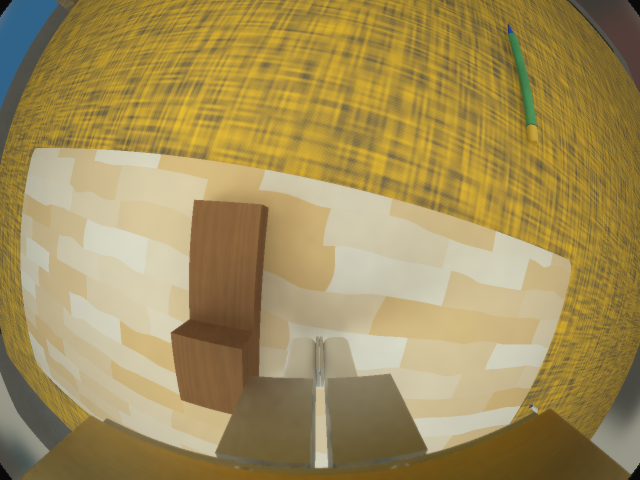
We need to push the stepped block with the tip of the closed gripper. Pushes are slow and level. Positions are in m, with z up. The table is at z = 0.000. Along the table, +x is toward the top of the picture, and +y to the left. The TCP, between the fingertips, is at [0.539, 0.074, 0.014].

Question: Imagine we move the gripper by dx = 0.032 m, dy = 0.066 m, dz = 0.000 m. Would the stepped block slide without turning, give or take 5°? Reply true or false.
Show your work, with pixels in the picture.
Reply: The push goes from [319, 344] to [198, 283].
In the picture, it goes mostly left.
The center of mass is at [221, 323].
The push's line passes above the center of mass.
Pushing left, above the center of mass, turns it counterclockwise.
Answer: false

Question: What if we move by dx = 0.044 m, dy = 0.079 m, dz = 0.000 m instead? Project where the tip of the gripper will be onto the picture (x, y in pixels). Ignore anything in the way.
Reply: [177, 260]

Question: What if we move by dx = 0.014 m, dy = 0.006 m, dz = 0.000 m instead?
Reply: [307, 321]
